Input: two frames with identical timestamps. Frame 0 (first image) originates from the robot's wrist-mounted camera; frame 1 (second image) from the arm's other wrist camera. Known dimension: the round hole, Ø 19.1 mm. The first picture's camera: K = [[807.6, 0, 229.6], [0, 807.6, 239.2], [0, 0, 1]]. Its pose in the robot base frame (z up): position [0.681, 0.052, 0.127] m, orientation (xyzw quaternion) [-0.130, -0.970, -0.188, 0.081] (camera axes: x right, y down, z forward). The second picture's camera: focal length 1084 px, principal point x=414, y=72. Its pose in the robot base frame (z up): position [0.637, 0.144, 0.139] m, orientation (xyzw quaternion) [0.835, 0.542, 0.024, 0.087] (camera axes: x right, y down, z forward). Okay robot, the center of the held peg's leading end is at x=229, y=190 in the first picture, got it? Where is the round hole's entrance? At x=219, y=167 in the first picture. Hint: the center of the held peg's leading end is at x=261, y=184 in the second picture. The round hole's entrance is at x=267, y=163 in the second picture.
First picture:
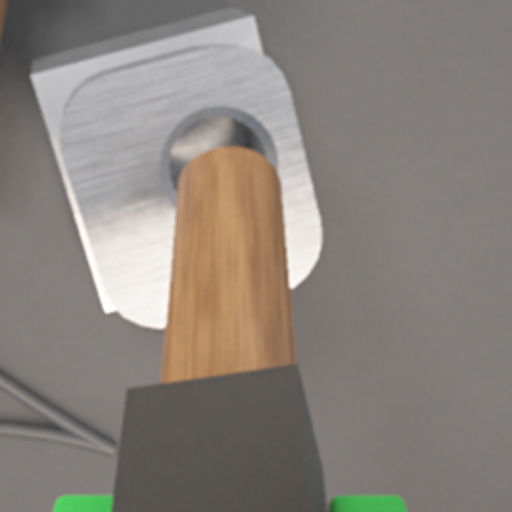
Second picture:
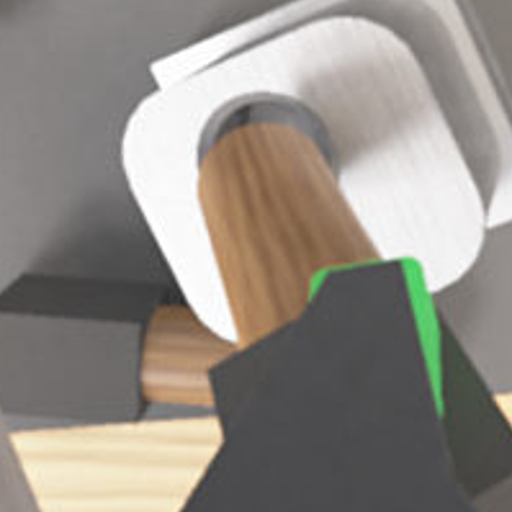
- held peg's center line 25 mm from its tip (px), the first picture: x=229, y=284
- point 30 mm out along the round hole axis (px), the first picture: x=251, y=194
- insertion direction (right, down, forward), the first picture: [-0.18, -0.23, 0.96]
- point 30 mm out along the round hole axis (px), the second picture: x=195, y=235
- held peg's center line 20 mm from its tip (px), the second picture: x=288, y=246
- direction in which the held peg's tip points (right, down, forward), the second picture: [-0.30, -0.29, 0.91]
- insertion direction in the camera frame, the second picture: [0.17, -0.22, 0.96]
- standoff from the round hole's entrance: 10.9 mm
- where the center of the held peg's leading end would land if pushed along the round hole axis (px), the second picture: x=283, y=161
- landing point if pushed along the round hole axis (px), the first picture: x=219, y=181
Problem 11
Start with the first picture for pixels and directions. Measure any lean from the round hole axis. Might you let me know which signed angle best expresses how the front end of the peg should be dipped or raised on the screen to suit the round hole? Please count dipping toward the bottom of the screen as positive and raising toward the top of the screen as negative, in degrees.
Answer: +26°
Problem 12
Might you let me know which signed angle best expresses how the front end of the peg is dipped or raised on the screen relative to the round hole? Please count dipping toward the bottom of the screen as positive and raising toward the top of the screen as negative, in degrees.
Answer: -26°
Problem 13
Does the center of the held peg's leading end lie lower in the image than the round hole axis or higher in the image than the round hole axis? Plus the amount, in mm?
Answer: 2.7 mm lower
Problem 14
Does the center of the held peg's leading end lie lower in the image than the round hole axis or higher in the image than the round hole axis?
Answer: lower
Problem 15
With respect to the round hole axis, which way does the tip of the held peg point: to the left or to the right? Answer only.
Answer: right
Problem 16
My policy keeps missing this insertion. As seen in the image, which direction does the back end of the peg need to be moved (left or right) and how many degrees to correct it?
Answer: Right, 9 degrees
